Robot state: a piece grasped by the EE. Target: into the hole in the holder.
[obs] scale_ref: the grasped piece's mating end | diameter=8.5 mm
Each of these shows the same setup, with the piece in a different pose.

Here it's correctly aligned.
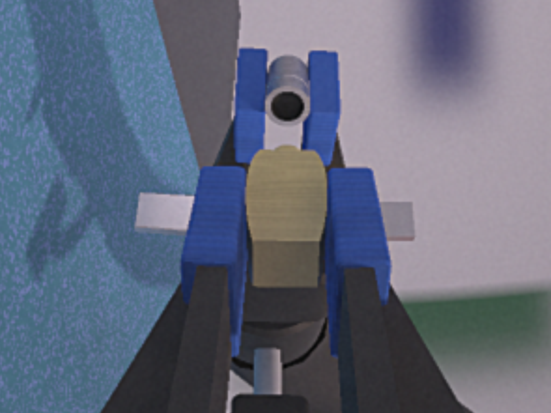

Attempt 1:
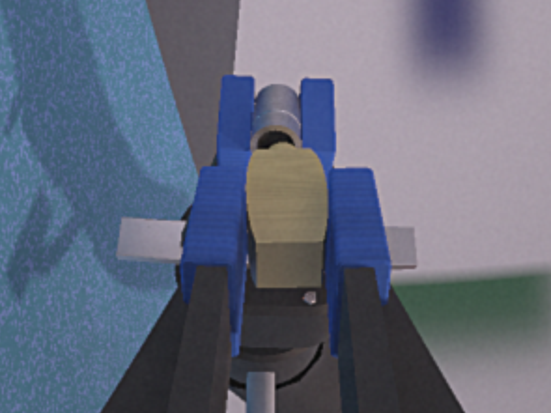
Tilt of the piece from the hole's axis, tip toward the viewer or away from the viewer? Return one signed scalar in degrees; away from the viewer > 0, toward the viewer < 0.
1

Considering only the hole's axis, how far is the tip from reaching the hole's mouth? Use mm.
5 mm

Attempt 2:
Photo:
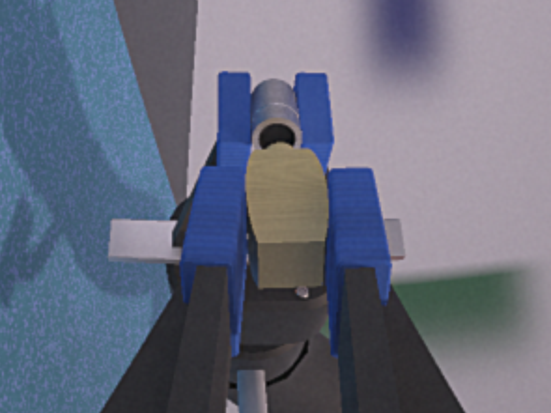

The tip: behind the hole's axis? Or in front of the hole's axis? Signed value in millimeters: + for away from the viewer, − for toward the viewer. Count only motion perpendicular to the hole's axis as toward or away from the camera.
0

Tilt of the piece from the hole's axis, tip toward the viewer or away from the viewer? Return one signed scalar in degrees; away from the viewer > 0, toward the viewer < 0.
0

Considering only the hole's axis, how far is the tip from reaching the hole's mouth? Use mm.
9 mm

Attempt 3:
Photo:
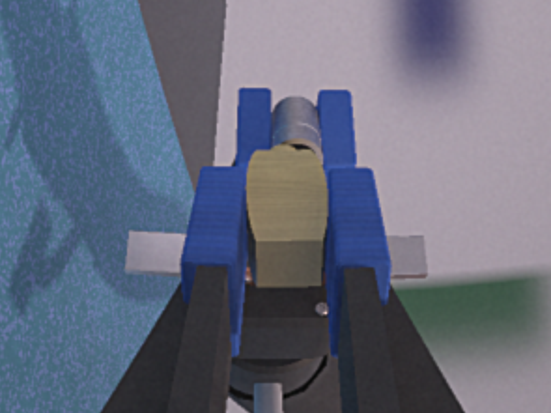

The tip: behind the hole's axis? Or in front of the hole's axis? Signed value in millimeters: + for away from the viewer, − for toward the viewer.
-1

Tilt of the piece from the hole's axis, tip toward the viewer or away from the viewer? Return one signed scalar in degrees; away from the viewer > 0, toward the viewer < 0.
1

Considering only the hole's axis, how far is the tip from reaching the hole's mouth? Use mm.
1 mm

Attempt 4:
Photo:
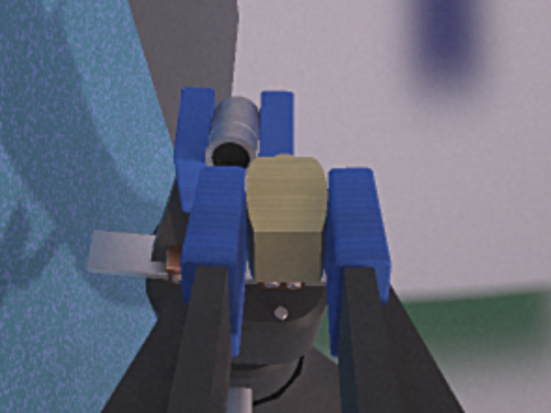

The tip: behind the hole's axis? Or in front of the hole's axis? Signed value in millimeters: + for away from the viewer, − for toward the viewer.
0

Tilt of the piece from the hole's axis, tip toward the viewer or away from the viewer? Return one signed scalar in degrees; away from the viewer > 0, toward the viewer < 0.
6

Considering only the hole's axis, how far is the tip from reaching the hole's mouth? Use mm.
2 mm

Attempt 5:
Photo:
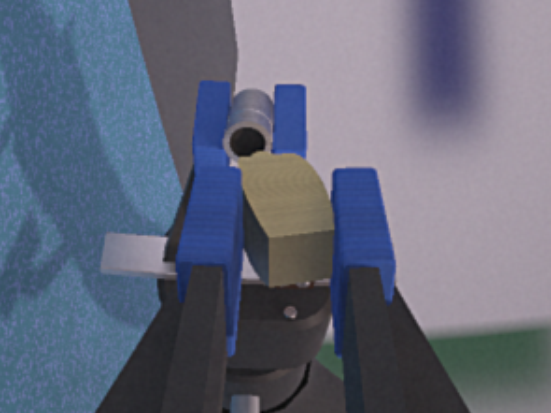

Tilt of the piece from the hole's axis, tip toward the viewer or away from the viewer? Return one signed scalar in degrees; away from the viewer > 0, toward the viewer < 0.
2

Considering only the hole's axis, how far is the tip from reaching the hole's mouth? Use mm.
12 mm

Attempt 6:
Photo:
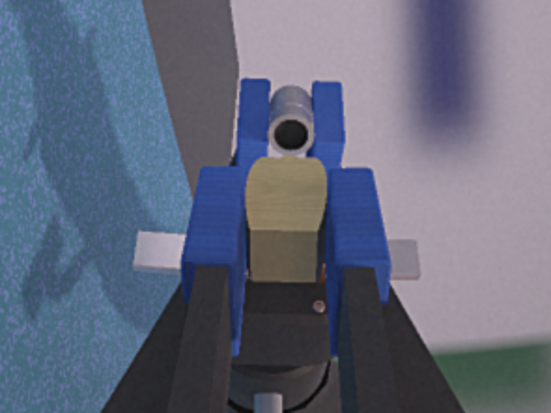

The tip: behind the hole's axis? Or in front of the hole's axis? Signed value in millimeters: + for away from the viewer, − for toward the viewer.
0

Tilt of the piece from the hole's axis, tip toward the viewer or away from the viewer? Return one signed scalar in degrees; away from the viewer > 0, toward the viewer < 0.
3

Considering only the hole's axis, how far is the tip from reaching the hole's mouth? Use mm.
22 mm

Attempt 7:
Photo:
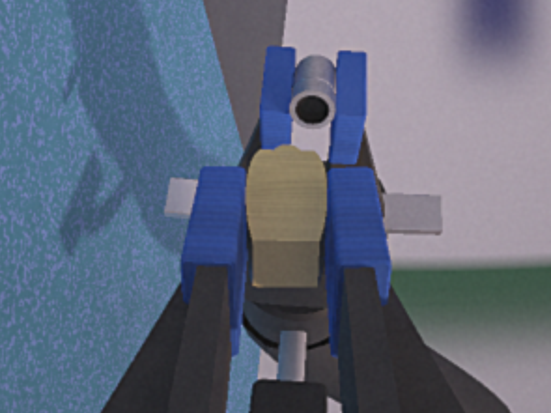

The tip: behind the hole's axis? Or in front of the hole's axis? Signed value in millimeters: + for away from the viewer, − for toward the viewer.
-2

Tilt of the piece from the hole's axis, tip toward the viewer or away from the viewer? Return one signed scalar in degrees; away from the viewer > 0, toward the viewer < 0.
4

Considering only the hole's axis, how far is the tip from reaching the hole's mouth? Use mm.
28 mm
